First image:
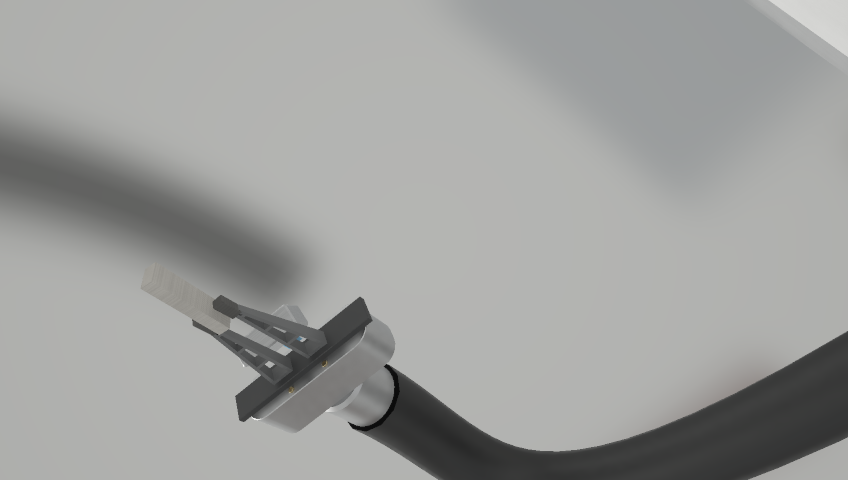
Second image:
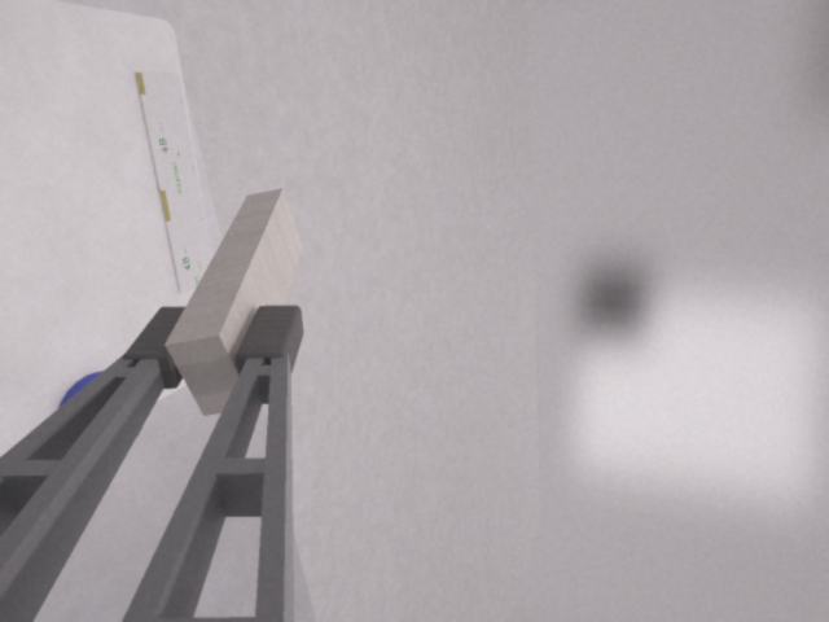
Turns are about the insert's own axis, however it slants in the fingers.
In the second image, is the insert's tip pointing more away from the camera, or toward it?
Away

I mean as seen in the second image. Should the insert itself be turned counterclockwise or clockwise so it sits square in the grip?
Clockwise
